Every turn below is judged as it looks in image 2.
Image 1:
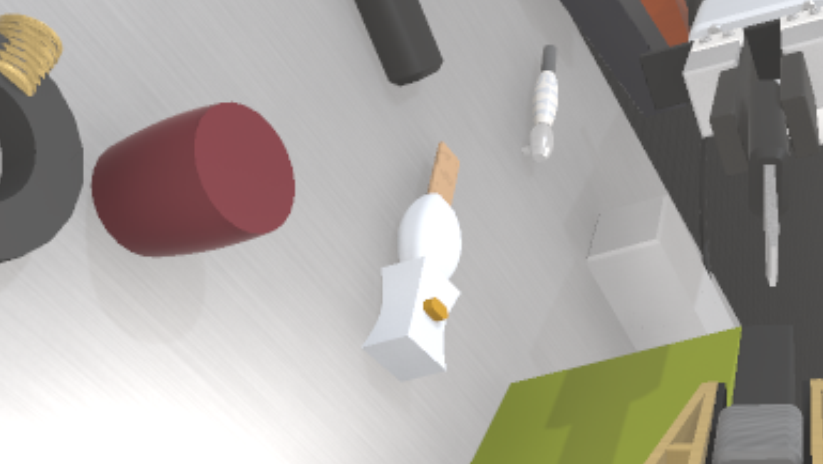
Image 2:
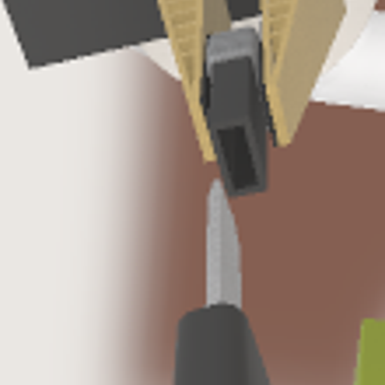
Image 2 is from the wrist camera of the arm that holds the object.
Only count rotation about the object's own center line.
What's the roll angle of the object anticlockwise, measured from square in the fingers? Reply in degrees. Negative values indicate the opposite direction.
+16
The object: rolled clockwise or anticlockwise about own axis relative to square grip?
Anticlockwise
